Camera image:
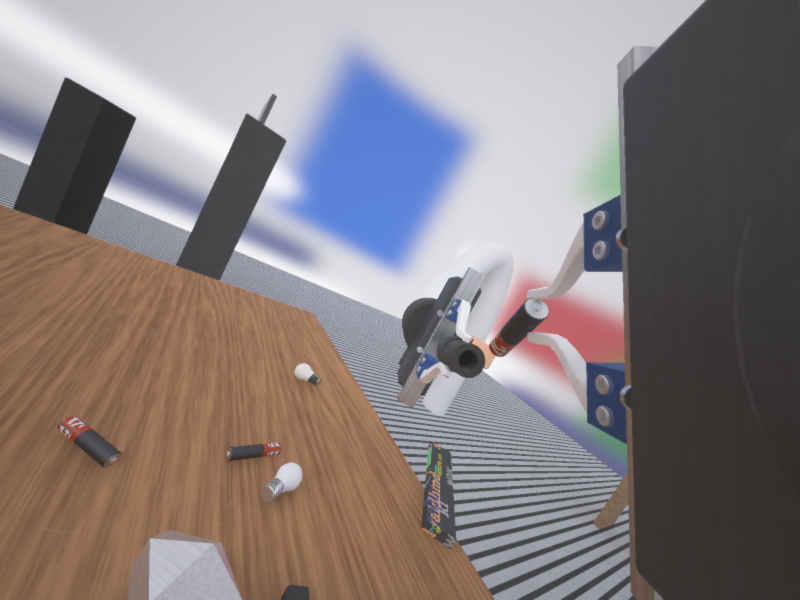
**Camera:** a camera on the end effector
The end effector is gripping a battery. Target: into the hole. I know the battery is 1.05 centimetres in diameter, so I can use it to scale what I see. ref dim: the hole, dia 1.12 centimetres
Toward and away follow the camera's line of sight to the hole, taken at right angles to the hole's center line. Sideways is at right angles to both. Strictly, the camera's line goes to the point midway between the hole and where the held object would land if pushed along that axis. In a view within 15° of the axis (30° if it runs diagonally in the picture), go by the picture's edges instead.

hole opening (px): [468, 360]
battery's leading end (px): [498, 348]
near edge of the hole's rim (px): [459, 357]
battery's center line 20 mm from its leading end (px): [513, 332]
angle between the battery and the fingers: 28°
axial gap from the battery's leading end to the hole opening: 12 mm
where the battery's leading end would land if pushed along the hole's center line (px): [489, 345]
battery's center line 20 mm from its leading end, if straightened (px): [515, 352]
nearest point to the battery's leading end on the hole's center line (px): [475, 364]

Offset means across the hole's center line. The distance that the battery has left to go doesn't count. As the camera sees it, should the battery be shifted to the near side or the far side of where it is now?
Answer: the near side
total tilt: 28°
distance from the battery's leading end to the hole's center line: 15 mm
